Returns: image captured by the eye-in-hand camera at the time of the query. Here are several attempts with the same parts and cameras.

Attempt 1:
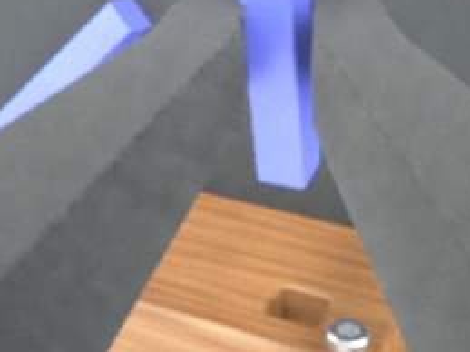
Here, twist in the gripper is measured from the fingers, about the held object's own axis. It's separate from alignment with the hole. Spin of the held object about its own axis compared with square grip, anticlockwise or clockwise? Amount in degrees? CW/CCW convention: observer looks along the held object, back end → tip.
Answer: 20° clockwise
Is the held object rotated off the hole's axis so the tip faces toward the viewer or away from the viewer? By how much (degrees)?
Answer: 16° away
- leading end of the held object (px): (289, 168)

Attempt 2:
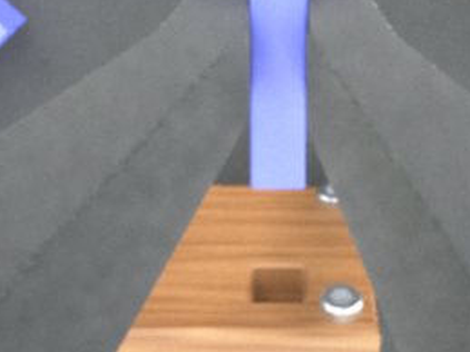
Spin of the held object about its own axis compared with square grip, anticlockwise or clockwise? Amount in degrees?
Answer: 0°
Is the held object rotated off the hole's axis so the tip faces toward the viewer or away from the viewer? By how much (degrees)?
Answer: 0°
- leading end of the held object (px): (278, 174)

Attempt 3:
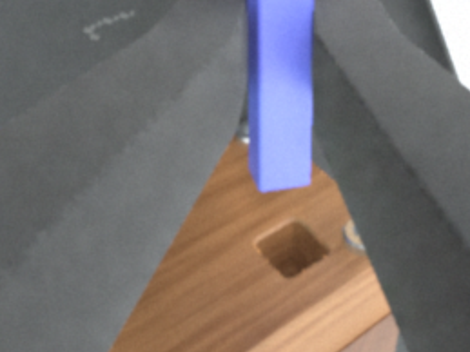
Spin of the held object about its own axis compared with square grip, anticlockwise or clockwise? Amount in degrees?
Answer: 17° anticlockwise
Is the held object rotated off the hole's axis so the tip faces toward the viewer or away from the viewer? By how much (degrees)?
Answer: 14° toward
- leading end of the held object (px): (278, 174)

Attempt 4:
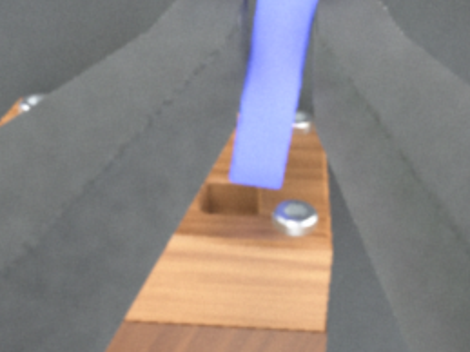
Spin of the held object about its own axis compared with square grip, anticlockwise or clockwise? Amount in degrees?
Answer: 0°
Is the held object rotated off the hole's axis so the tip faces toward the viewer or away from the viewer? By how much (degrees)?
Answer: 3° away
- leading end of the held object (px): (256, 170)

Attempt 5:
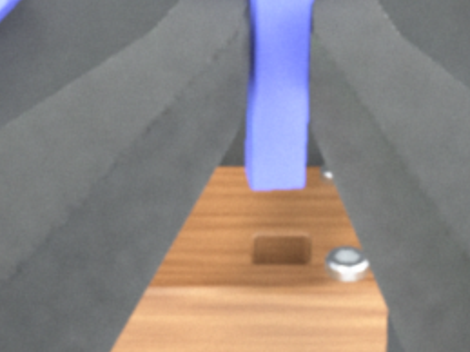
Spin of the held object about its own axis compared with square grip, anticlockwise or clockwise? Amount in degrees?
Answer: 11° anticlockwise
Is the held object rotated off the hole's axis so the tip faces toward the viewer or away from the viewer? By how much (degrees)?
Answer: 1° toward
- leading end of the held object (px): (274, 177)

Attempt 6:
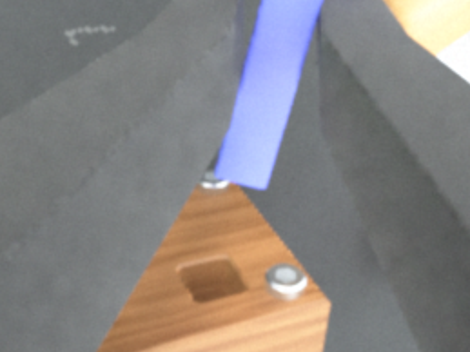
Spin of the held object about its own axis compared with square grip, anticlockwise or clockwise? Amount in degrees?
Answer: 0°
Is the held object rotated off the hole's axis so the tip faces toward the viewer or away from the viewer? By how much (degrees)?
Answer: 1° away
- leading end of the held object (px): (242, 169)

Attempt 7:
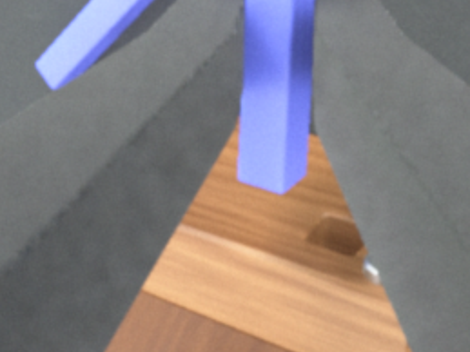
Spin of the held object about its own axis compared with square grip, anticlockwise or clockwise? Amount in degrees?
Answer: 29° clockwise
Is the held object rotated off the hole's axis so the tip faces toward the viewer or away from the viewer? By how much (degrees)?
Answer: 1° toward
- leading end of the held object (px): (272, 175)

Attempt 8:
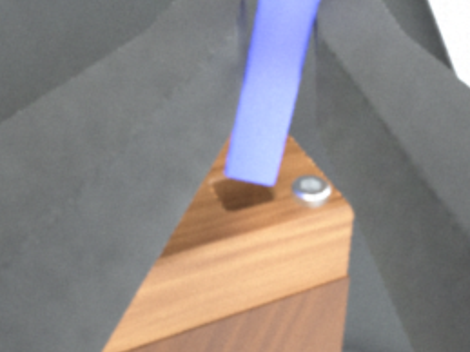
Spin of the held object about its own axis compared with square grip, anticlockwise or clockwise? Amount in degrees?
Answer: 4° clockwise
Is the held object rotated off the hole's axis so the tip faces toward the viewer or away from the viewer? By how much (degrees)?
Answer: 6° away
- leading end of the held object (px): (252, 164)
